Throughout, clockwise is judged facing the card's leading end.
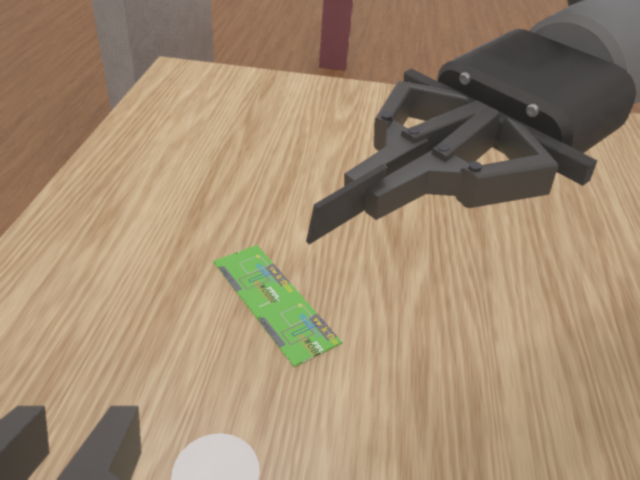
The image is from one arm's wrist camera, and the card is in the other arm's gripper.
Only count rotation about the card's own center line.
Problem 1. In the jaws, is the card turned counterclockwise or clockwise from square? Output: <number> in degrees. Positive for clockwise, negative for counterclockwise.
17
